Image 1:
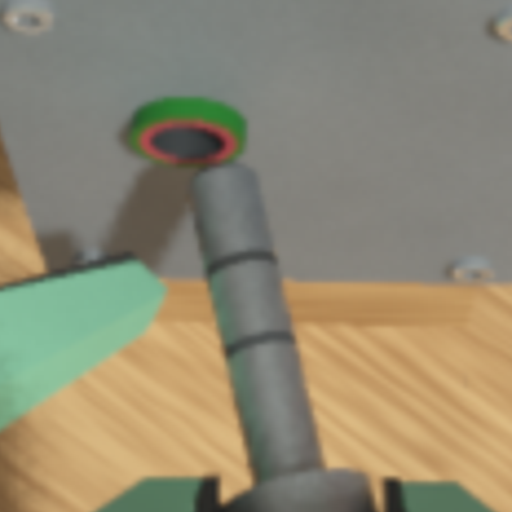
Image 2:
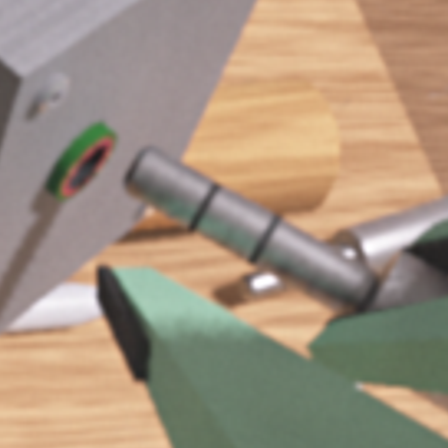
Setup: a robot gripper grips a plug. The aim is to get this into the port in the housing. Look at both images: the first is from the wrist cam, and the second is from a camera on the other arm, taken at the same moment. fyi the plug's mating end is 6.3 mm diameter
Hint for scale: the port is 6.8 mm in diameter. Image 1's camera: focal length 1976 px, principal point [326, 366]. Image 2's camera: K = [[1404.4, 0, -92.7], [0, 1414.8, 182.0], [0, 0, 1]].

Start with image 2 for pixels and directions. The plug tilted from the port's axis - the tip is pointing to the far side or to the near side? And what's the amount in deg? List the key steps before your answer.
If it were straight, the plug would be seen about 75° from end-on
It's seen about 84° from end-on
Its rear end leans 84 - 75 = 9° to the far side, so its tip points to the near side
Answer: near side, 9°

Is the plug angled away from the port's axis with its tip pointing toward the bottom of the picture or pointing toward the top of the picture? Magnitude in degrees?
down, 10°

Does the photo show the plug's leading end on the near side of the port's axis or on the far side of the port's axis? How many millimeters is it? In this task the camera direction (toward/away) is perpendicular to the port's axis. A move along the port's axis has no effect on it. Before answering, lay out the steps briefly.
Image 2: tip at [132, 165], port at [87, 167]
Image 1: tip at [219, 173], port at [188, 142]
Let g be the gap along the axis, d the offset away from image 2's camera, and s the offset downward in image 2
s ≈ -3.5 mm
In image 2 it looks 3.8 mm out along the axis: 0.96 g + 0.28 d = 3.8
In image 1 it looks 2.8 mm across the axis (right is positive): 0.69 d - 0.72 s = 2.8
Solving: g = 3.8 mm, d = 0.4 mm
Answer: far side, 0.4 mm
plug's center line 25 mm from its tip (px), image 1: [281, 439]
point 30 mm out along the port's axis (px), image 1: [174, 466]
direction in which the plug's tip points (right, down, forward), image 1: [-0.22, -0.92, 0.32]
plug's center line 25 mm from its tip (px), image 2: [328, 276]
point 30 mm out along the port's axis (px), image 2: [291, 340]
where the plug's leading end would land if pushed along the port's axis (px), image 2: [107, 145]
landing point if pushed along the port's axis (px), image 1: [220, 134]
